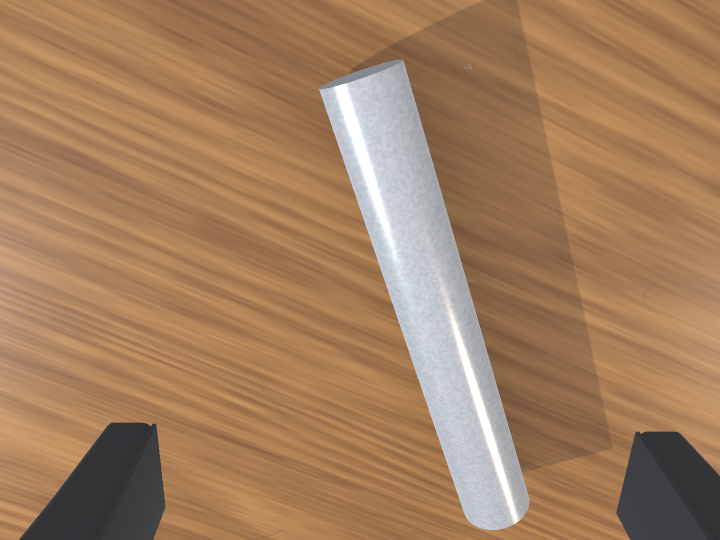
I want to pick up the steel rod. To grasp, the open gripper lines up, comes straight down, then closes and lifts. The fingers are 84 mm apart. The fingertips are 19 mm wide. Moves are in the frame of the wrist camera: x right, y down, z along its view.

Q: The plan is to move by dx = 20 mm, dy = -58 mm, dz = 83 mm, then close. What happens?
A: It swings in the fingers, since they grip too far from its center of mass.

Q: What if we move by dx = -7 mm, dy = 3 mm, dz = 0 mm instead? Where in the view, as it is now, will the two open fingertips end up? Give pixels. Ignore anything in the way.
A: (122, 481) and (587, 488)

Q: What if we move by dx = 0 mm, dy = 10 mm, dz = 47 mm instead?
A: (219, 448) and (548, 453)
